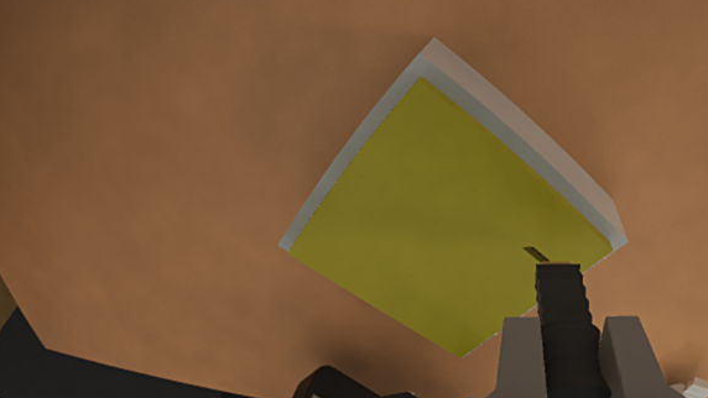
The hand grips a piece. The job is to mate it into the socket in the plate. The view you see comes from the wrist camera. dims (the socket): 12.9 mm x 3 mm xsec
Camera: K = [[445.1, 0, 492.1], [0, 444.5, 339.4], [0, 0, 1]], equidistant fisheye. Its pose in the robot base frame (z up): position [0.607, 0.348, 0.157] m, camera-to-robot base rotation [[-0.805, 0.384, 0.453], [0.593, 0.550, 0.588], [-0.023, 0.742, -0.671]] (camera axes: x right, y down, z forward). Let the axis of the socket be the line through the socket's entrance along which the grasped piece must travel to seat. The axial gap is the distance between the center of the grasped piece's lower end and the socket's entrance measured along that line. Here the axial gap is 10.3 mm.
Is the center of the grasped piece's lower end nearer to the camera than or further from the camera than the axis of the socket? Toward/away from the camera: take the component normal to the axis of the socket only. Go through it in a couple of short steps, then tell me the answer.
Tip at (555, 264), socket at (538, 256)
Gap along the axis ≈ 10.3 mm
Pushed straight in, it lands at (552, 245)
Its miss has a component of 8.9 px nearer to the camera
Scale that way ≈ 2.36 px/mm
Offset = 8.9 / 2.36 = 3.8 mm
=> nearer
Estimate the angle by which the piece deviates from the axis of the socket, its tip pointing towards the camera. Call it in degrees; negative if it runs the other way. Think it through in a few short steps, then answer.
If it were straight, the piece would be seen about 39° from end-on
It's seen about 38° from end-on
Its back end leans 39 - 38 = 1° nearer to the camera, so its tip points further from the camera
=> -1
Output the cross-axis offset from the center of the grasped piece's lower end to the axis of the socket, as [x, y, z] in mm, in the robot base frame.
[6.3, 1.1, 0.0]
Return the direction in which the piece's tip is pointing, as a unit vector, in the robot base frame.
[0.03, 0.01, -1.00]
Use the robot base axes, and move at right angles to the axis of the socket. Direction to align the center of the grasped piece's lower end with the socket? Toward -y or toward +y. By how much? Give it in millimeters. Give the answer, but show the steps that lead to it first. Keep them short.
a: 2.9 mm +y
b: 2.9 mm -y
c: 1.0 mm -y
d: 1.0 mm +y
Move to the right ≈ -5.2 mm, along [-0.89, 0.45, 0.00]
Move further from the camera ≈ 3.8 mm, along [0.45, 0.89, 0.00]
y: -5.2 × 0.45 + 3.8 × 0.89 = 1.0 mm
=> d
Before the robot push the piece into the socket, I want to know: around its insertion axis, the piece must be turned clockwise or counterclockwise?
Clockwise
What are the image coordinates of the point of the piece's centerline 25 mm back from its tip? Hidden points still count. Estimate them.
(564, 319)
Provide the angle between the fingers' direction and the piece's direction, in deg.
0
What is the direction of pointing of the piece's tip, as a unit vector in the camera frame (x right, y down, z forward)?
[0.00, -0.73, 0.69]
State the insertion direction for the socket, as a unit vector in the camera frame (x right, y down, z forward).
[0.02, -0.74, 0.67]
